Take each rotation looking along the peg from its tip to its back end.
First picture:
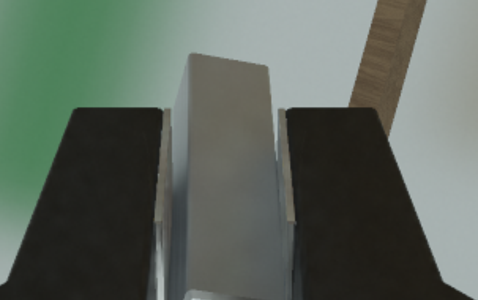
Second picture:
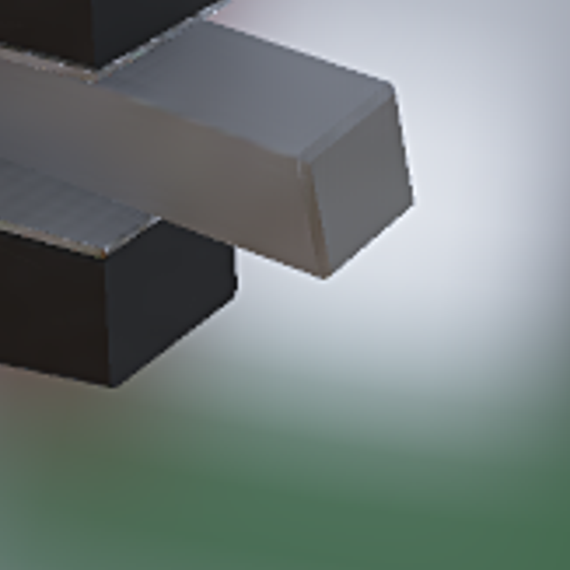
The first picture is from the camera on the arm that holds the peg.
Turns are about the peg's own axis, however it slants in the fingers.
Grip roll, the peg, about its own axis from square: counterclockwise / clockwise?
Counterclockwise

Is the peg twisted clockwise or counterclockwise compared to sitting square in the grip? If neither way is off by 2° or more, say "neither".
Counterclockwise

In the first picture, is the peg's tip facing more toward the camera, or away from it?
Away
